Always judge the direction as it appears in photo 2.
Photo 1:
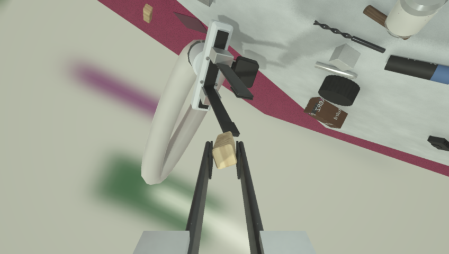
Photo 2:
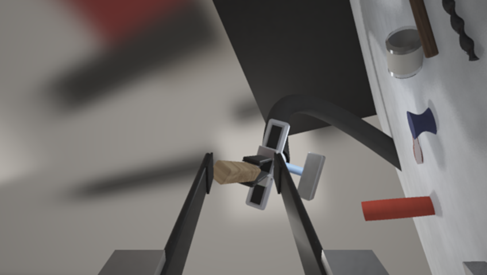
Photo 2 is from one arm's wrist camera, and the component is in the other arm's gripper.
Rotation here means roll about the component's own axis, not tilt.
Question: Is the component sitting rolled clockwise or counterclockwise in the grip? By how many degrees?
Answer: clockwise, 18.2°
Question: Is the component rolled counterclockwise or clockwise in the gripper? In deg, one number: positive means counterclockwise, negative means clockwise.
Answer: -18.2
